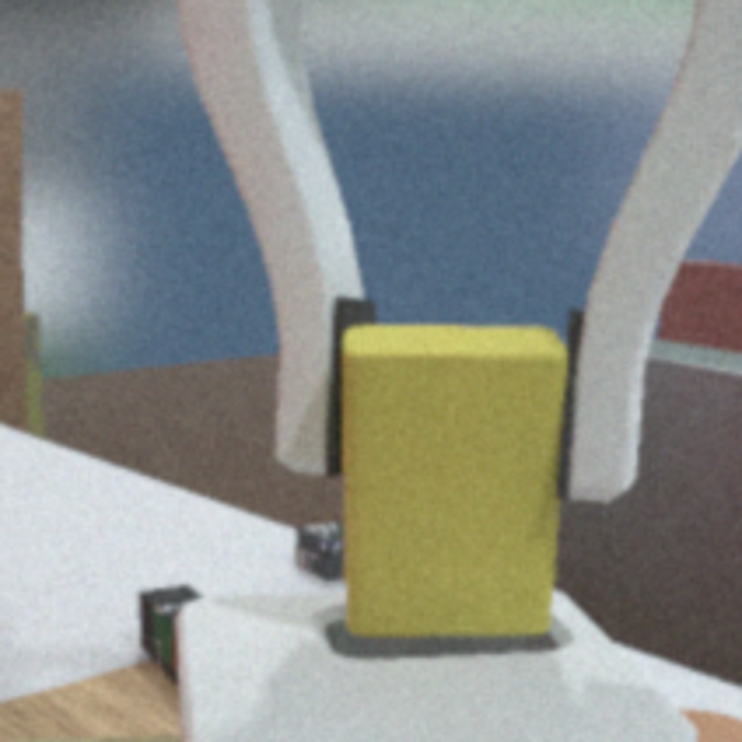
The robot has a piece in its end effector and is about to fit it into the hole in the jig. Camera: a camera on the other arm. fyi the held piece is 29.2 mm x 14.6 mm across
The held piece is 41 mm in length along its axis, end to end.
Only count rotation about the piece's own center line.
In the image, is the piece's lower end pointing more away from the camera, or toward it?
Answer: Away
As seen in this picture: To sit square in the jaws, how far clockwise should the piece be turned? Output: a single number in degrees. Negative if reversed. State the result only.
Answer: 17.2
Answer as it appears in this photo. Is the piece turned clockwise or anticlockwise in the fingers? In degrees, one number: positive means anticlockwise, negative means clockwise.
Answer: 17.2
